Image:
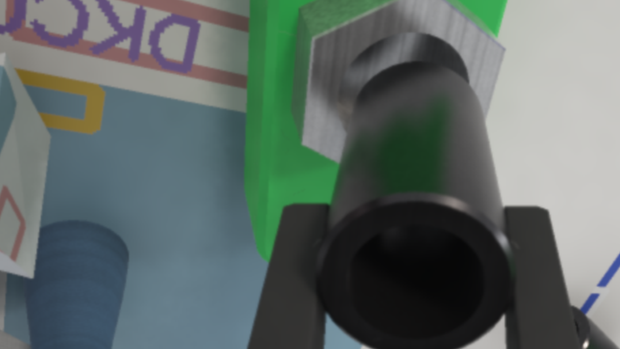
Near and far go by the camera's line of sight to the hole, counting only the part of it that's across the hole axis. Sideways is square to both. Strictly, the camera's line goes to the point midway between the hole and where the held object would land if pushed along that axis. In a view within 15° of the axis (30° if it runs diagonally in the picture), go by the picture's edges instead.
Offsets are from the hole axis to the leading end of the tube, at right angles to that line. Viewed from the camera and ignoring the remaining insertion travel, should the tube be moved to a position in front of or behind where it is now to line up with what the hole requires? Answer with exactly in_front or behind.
in_front
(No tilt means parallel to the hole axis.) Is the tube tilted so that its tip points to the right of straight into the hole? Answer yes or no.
yes
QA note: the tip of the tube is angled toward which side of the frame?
Right
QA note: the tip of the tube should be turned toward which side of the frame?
Left
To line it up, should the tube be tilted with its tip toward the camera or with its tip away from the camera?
Tilt it 18° with its tip toward the camera.
